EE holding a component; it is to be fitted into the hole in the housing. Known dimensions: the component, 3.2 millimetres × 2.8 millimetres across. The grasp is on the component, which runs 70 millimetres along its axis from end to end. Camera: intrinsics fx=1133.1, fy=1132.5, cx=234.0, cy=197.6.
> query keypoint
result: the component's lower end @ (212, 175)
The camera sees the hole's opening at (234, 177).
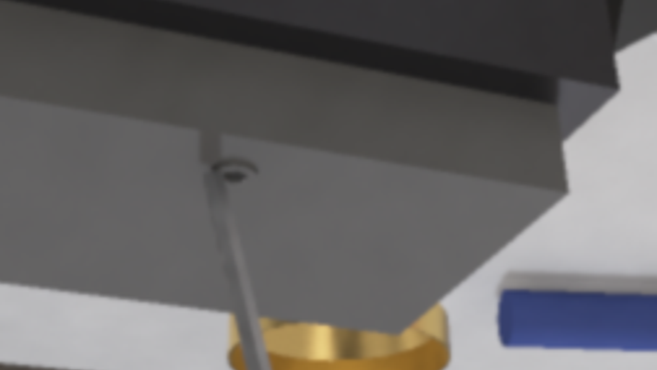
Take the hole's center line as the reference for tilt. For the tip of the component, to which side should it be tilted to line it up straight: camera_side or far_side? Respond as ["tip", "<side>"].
["tip", "camera_side"]

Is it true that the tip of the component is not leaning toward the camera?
Yes

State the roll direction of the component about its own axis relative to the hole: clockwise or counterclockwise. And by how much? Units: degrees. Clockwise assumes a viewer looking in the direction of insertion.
Hard to tell from this view: probably between 10.0° clockwise and 44.0° counterclockwise. A closer look or another angle would help.

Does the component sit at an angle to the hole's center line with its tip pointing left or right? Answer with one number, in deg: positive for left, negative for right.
12.1

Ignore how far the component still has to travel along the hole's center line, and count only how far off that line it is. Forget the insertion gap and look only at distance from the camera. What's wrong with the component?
Too close to the camera.
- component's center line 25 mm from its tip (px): (248, 326)
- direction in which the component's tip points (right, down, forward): [-0.19, -0.78, 0.60]
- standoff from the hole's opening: 0.5 mm
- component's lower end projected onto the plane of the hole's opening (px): (212, 172)
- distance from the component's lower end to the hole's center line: 3.3 mm
